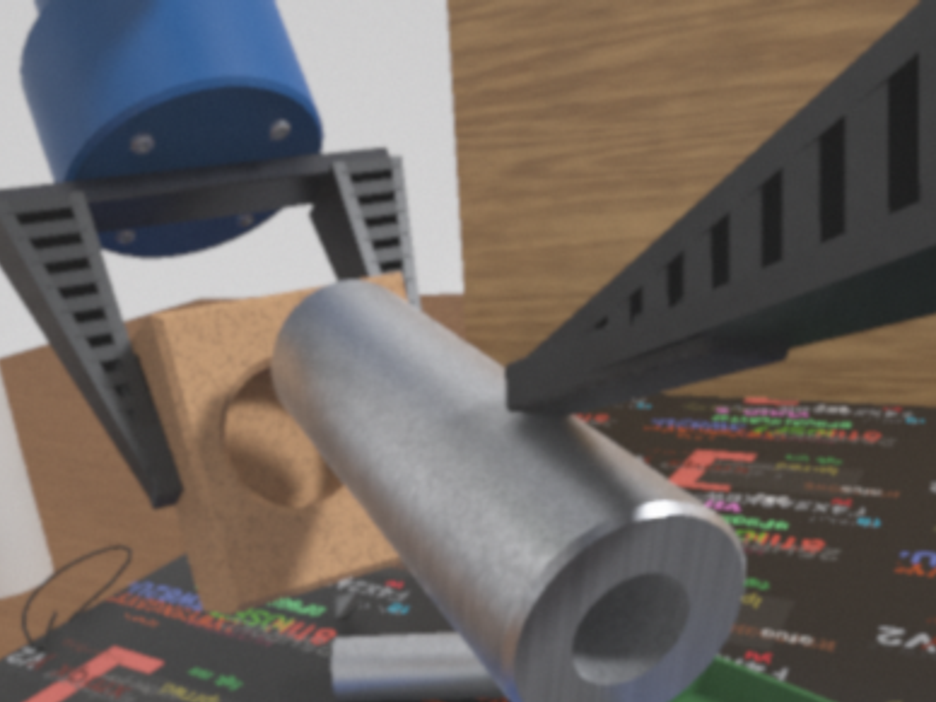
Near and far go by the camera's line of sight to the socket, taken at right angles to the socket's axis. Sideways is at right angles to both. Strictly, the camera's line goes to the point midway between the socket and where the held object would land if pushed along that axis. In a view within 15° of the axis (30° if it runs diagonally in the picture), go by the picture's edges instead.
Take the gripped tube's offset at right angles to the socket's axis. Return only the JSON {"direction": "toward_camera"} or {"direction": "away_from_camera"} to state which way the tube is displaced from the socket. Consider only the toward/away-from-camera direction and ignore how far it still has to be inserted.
{"direction": "away_from_camera"}

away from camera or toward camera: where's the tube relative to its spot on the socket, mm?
away from camera, 9 mm

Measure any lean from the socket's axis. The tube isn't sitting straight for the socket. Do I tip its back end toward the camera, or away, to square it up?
Away

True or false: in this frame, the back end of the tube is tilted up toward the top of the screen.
False

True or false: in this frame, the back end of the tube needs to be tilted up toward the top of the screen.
True

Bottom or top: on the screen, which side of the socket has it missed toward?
top

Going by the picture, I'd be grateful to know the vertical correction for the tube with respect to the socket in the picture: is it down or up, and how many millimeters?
Down, 10 mm
